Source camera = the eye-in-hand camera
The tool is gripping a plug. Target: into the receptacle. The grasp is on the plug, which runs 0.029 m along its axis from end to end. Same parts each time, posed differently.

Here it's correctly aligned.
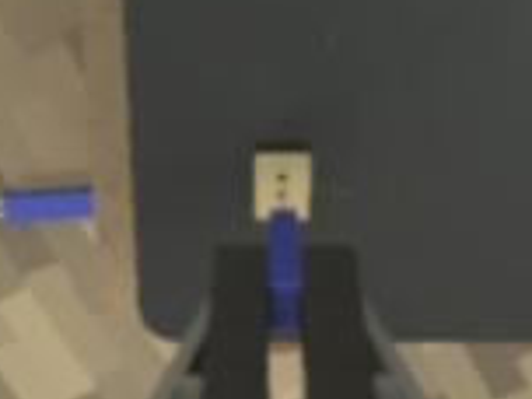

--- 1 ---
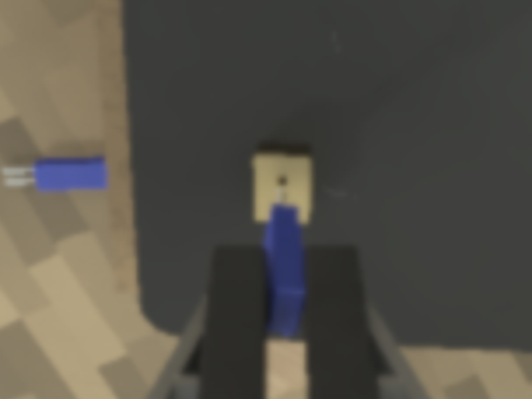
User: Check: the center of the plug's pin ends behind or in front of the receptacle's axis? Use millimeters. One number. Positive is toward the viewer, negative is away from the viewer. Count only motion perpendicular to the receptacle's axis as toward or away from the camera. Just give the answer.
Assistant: 0

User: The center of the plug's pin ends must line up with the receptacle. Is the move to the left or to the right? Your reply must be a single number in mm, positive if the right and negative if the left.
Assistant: 0

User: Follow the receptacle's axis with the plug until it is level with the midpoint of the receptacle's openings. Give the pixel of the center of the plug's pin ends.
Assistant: (281, 189)

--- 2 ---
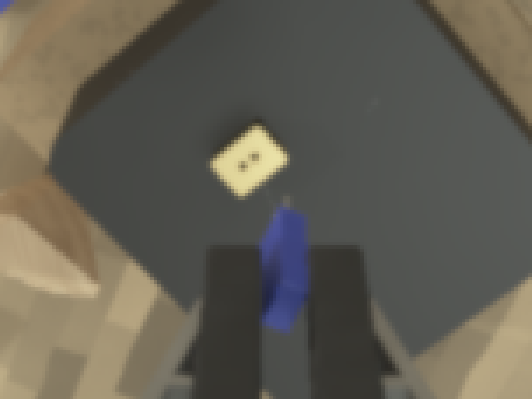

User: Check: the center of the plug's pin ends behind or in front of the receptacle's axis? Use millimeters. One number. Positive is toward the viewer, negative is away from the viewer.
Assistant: 5

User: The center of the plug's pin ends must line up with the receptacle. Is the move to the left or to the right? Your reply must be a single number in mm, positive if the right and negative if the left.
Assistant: -5

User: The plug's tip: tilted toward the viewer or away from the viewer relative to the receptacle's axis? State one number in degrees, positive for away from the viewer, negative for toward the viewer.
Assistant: 0

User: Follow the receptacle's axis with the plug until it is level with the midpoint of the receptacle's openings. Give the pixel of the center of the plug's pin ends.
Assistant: (280, 131)

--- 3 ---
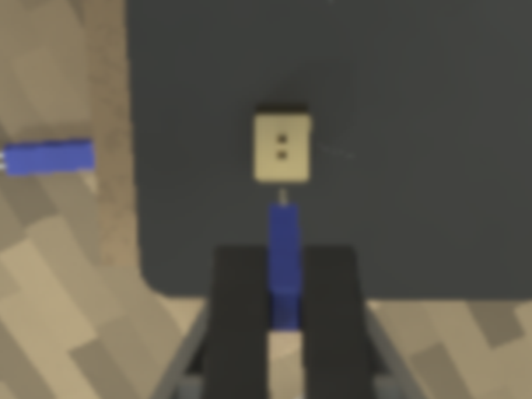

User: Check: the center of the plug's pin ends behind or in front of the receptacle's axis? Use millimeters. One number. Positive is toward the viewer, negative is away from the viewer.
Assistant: -3

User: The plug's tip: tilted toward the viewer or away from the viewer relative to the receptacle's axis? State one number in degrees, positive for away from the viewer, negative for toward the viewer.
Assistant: 0

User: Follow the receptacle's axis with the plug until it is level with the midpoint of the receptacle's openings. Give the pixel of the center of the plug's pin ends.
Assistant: (282, 167)

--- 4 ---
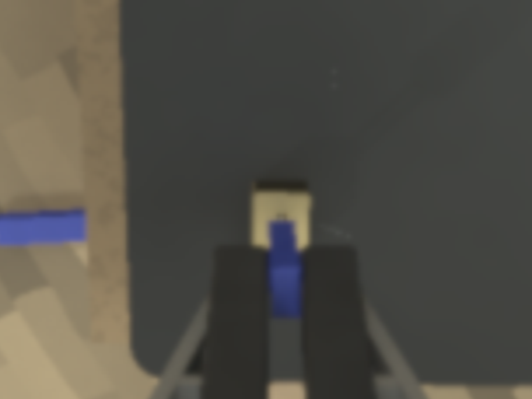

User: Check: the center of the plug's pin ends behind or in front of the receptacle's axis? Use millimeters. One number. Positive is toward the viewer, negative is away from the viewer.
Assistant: 0

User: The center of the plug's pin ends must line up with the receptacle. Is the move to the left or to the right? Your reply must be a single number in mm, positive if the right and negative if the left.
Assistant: 0

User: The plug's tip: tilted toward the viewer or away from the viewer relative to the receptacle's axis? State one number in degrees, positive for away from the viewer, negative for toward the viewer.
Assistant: 9

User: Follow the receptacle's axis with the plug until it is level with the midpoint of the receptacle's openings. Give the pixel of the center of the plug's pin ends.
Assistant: (280, 226)

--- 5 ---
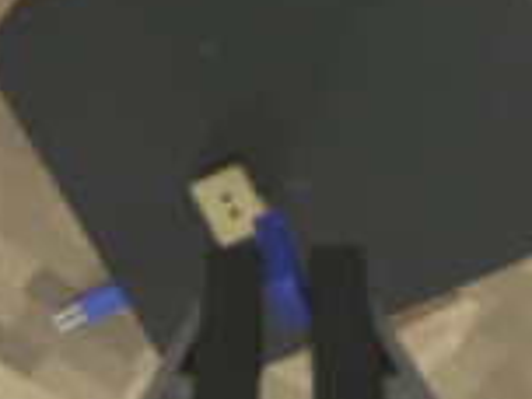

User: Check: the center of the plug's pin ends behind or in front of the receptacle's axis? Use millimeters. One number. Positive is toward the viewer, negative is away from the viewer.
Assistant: 0

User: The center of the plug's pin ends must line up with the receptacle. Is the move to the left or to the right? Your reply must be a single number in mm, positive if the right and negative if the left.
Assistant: -5

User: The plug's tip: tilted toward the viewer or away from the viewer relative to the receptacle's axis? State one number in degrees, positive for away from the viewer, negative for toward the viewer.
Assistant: 2

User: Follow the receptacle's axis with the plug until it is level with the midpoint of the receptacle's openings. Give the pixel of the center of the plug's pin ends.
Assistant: (266, 204)

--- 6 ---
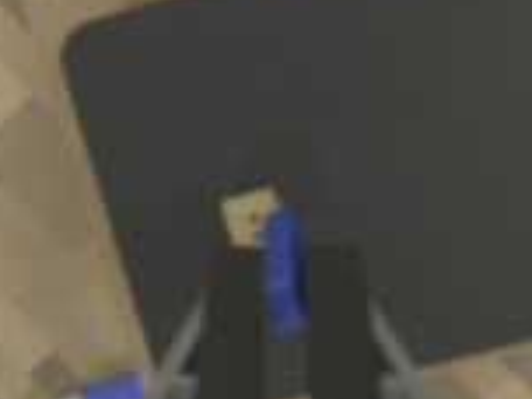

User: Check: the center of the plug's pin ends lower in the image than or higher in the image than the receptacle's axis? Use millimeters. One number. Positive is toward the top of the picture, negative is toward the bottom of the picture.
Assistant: 5

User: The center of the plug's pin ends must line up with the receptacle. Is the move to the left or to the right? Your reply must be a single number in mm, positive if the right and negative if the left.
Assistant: -5

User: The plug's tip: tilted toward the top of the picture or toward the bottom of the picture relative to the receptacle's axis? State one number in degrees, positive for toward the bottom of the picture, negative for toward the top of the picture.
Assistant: -15

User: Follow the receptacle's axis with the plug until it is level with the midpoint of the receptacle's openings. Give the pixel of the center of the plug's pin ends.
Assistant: (287, 194)

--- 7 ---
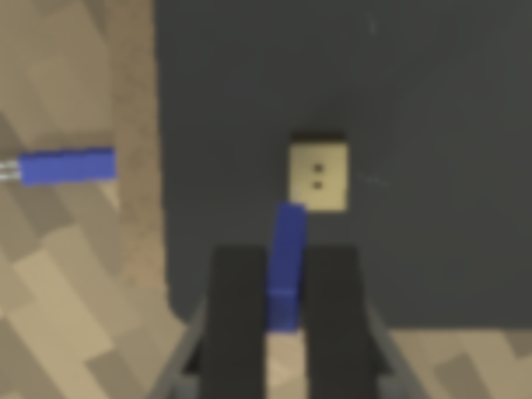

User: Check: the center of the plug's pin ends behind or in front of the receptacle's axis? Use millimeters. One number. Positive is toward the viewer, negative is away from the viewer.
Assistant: -2

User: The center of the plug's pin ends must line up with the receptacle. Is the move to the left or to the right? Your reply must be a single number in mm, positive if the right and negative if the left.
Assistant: 3

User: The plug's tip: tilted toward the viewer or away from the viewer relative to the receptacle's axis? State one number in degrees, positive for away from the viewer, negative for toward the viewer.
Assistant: 0

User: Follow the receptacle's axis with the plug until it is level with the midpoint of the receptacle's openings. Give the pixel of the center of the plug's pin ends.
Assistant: (296, 190)
